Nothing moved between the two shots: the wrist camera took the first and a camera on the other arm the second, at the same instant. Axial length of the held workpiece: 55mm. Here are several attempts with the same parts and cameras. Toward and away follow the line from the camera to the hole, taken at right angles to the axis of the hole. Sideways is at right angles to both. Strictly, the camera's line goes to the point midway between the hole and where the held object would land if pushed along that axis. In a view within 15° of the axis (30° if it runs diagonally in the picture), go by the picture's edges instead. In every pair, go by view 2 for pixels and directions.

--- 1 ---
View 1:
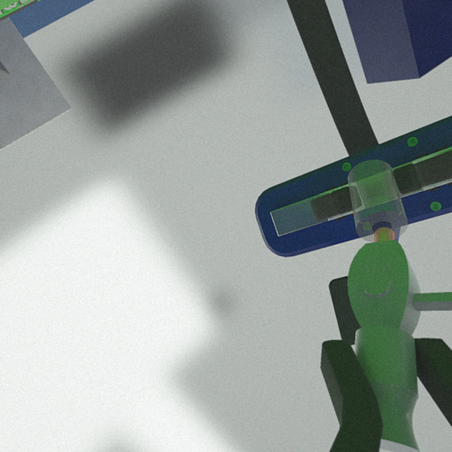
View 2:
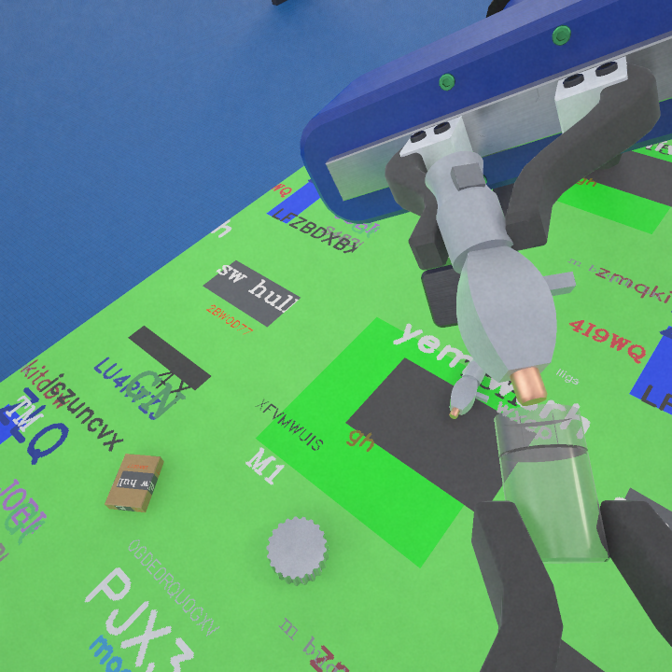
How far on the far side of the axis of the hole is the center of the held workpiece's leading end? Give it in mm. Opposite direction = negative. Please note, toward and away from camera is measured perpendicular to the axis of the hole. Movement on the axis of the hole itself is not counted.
2
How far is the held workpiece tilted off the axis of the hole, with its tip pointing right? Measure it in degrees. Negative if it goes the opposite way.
9
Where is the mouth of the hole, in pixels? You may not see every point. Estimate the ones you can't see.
(536, 416)
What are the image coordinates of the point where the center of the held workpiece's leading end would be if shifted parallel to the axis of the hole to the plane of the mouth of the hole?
(536, 418)
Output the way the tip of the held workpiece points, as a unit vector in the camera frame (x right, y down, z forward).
[0.18, 0.89, -0.41]

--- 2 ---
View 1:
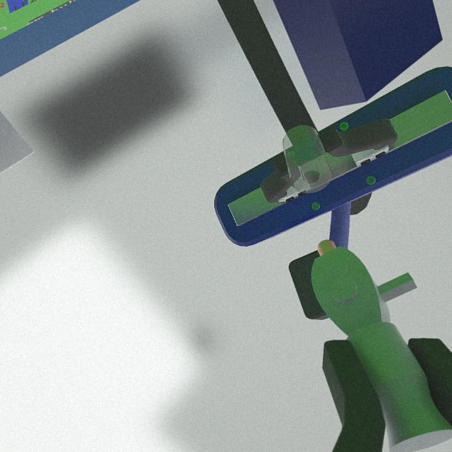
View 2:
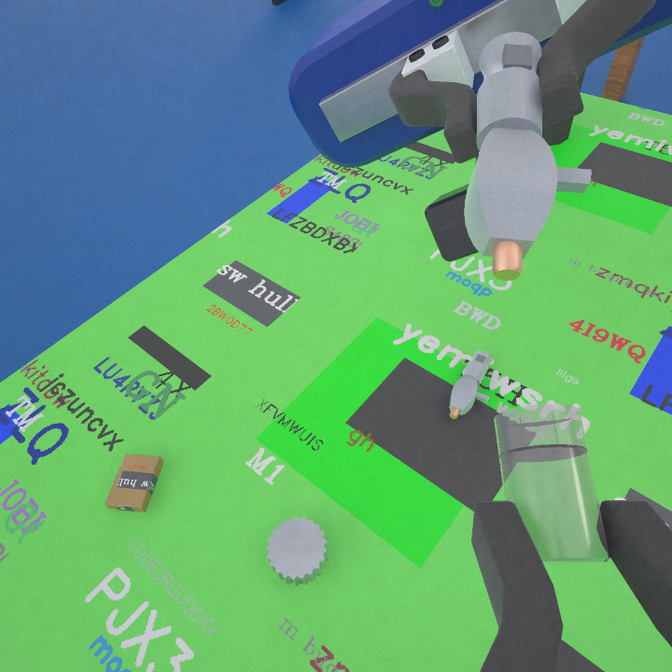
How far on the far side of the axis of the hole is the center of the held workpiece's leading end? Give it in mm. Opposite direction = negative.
-7
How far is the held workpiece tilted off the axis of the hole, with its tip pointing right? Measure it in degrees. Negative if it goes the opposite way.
-8
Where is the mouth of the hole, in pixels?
(536, 416)
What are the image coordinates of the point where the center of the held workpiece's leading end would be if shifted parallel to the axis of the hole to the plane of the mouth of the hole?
(528, 405)
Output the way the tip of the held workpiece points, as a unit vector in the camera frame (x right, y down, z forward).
[-0.13, 0.93, -0.35]

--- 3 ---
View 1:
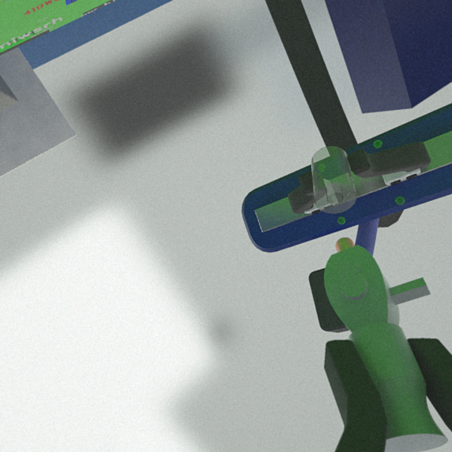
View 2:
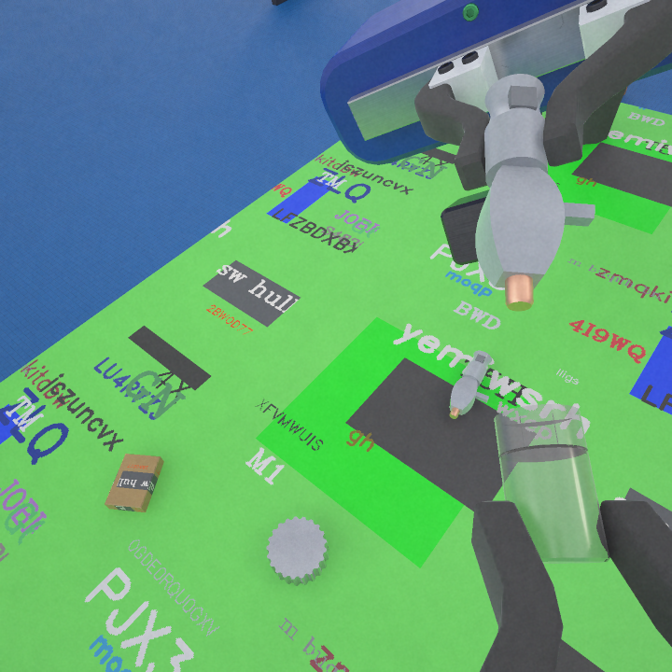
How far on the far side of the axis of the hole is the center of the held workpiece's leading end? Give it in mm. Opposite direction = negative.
2
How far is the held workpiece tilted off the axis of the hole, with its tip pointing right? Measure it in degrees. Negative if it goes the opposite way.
-7
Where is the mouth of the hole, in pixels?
(536, 416)
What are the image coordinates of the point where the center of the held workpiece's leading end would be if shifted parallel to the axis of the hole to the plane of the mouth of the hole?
(538, 418)
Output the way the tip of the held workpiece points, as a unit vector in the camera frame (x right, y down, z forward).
[-0.10, 0.93, -0.36]
